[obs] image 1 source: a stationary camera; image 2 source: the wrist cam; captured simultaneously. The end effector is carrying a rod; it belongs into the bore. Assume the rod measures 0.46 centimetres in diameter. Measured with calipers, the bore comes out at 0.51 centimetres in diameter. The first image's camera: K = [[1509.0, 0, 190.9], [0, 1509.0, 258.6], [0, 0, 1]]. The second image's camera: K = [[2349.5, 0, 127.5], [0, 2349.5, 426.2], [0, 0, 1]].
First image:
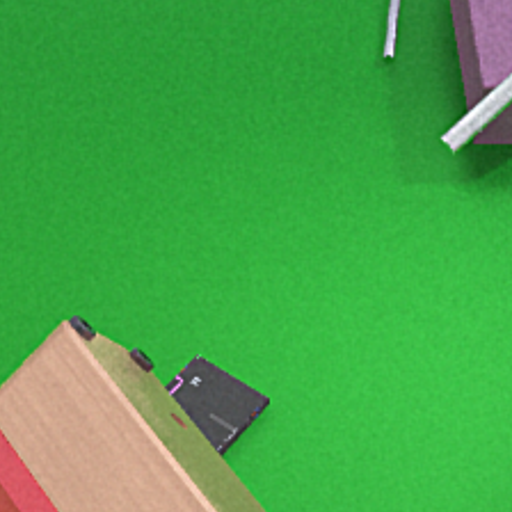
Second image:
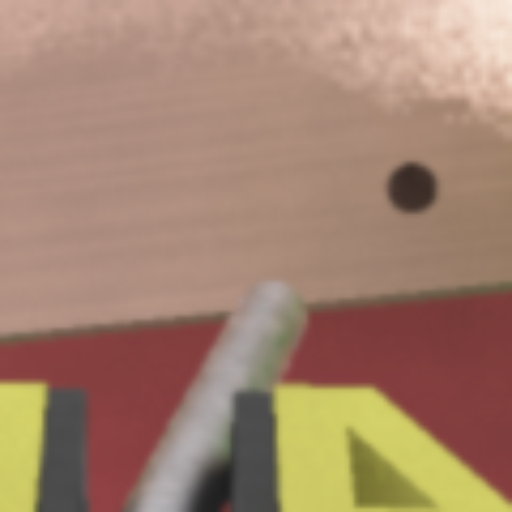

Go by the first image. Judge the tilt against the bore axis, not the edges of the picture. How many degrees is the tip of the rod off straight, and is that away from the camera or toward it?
6°, toward the camera

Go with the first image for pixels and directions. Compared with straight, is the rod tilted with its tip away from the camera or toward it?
It's tilted with its tip toward the camera.

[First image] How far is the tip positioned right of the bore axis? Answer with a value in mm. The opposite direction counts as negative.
0.3

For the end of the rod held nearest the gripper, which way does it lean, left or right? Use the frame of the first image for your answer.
right

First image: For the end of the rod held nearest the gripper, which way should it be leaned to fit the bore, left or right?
left

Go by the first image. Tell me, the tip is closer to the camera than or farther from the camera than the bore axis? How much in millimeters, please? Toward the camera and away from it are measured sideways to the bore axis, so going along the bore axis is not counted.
1.3 mm closer

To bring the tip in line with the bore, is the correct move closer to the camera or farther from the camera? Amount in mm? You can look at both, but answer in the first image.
1.3 mm farther
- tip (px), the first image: (447, 146)
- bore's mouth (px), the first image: (178, 420)
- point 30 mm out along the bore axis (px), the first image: (272, 324)
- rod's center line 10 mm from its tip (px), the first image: (482, 114)
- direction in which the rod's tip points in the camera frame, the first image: [-0.74, 0.68, 0.02]
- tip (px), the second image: (271, 315)
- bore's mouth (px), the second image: (412, 188)
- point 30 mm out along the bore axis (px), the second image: (379, 225)
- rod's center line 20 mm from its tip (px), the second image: (223, 411)
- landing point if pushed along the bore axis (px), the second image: (401, 179)
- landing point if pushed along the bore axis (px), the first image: (178, 422)

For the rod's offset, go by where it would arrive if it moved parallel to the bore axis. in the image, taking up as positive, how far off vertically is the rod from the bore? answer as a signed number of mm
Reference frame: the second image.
+0.8 mm

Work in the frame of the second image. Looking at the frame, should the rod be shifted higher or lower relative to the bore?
Lower
